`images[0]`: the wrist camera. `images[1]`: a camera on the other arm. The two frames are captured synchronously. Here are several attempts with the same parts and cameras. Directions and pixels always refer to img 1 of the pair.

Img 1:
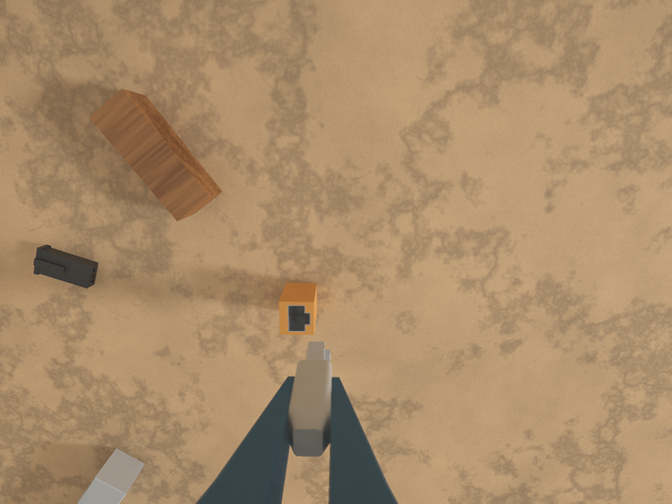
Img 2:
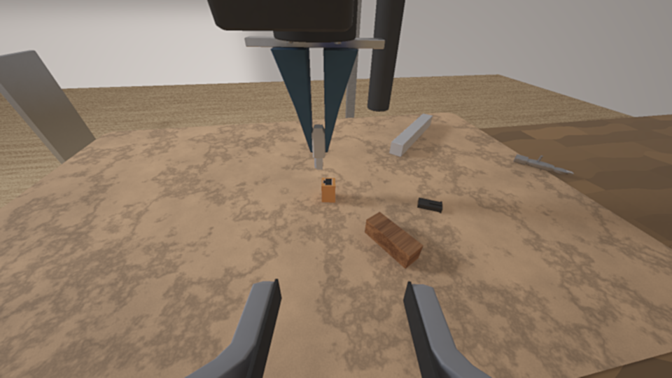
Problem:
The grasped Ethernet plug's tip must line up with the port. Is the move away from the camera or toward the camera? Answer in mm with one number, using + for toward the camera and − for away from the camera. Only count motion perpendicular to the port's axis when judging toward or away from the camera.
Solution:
+7.7
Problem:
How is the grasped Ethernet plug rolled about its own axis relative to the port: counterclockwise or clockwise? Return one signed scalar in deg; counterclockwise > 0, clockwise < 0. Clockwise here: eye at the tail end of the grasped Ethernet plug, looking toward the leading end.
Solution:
0
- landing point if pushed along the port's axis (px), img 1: [318, 338]
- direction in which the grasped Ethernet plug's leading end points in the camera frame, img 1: [0.00, -0.27, 0.96]

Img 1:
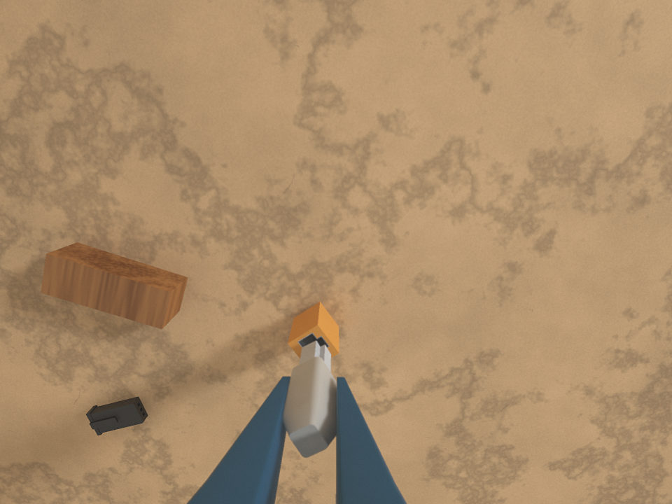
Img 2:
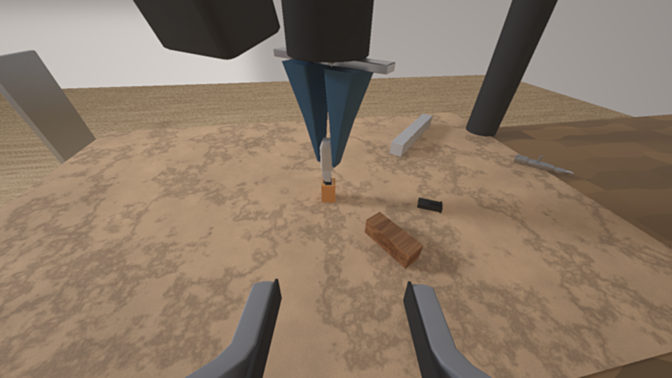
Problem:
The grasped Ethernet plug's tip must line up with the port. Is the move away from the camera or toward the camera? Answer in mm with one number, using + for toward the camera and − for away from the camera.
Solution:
+1.0
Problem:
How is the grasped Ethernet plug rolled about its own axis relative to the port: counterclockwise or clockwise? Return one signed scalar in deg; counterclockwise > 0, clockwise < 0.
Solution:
-5
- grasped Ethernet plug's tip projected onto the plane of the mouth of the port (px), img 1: [316, 350]
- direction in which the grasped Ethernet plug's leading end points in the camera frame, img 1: [-0.01, -0.25, 0.97]

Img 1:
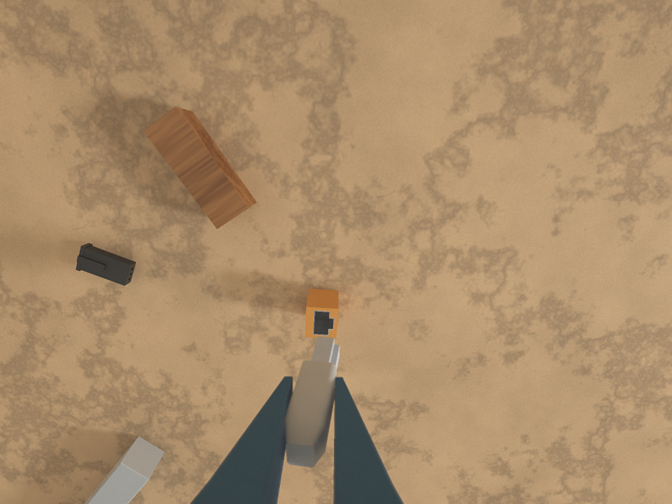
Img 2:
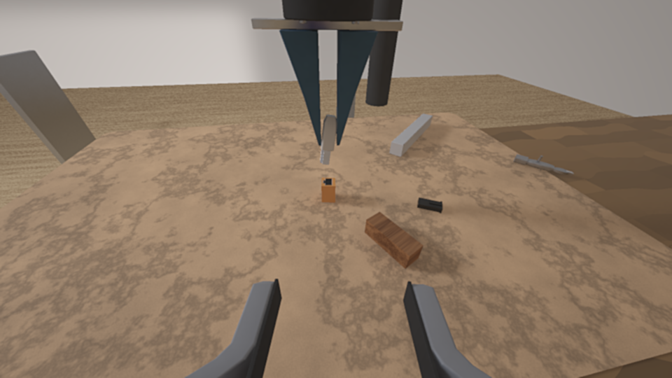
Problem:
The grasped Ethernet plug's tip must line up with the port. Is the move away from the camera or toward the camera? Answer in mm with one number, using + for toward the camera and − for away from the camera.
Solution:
-2.3
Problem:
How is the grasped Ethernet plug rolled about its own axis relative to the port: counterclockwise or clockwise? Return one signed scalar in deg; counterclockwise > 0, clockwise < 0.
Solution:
+3
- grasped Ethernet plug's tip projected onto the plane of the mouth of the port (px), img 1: [327, 319]
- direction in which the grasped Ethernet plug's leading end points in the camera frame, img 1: [0.14, -0.43, 0.89]
